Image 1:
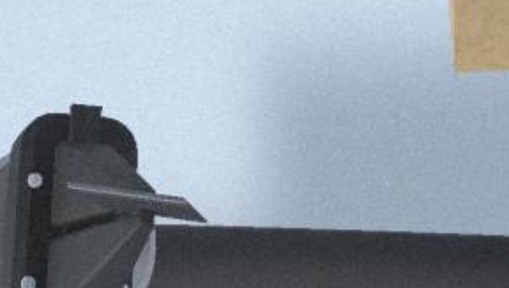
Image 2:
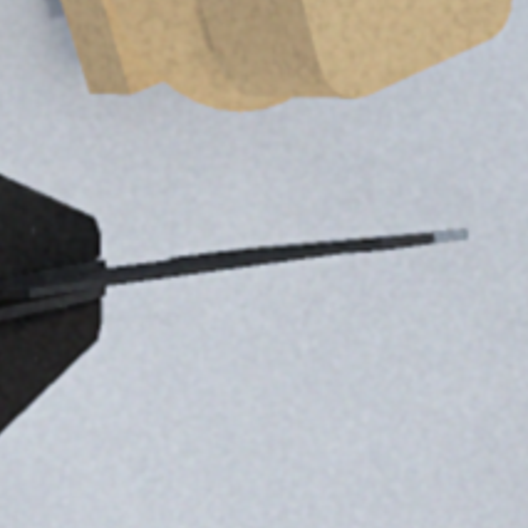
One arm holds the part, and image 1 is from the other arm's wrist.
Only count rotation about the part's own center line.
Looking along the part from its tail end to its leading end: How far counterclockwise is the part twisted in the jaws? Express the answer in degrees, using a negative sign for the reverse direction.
6

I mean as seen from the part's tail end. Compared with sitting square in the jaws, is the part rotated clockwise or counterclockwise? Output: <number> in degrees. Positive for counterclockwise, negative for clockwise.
6

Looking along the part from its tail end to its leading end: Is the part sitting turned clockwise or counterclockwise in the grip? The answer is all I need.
counterclockwise

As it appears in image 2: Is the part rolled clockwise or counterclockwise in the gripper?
counterclockwise
